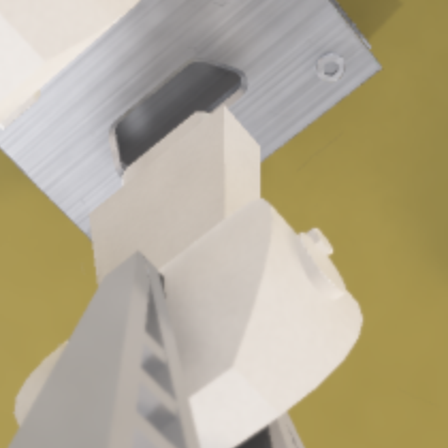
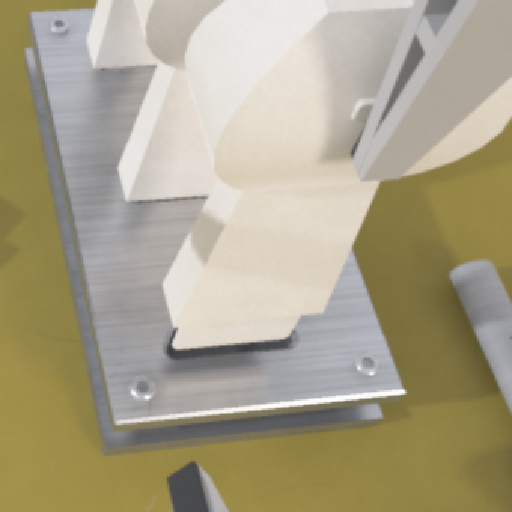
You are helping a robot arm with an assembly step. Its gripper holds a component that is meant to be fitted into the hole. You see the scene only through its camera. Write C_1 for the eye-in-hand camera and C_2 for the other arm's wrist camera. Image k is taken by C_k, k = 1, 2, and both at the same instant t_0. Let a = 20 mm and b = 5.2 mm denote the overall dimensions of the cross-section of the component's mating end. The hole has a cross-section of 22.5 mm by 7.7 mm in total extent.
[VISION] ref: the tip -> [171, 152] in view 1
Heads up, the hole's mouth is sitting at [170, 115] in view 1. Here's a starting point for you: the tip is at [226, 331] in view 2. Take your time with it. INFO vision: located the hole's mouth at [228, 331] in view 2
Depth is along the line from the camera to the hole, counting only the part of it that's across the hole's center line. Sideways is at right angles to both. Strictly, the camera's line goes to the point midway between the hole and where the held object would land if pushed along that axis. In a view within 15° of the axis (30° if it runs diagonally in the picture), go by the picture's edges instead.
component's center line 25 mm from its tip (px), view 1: [175, 226]

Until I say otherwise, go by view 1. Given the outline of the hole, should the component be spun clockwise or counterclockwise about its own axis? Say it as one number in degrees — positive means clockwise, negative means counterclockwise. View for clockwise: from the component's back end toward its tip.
0

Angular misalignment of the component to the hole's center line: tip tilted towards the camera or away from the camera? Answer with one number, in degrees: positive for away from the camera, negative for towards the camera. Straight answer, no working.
0

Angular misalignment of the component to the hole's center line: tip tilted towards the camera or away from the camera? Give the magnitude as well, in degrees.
0 deg
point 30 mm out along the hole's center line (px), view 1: [175, 198]
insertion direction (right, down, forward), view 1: [0.01, -0.52, 0.86]
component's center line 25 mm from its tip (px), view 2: [268, 244]
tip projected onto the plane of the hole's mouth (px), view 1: [170, 138]

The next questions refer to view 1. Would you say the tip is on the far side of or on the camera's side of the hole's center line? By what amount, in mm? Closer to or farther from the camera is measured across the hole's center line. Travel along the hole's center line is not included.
3.7 mm to the far side

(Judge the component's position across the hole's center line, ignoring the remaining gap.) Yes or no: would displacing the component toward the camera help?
Yes
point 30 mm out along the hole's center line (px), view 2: [277, 229]
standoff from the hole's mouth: 5.5 mm
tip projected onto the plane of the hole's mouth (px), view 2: [218, 347]

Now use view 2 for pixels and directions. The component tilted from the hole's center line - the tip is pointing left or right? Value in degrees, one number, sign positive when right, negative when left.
0

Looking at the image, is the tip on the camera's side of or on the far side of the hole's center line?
camera's side

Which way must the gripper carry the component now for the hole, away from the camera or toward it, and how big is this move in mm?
Away from the camera, 3.7 mm.
